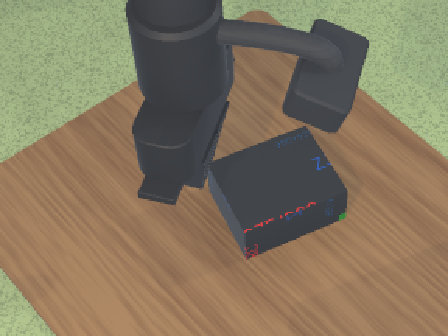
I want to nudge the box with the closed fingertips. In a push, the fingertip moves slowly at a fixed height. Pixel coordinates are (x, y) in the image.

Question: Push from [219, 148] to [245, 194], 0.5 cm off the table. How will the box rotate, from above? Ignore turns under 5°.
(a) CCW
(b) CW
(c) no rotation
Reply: a
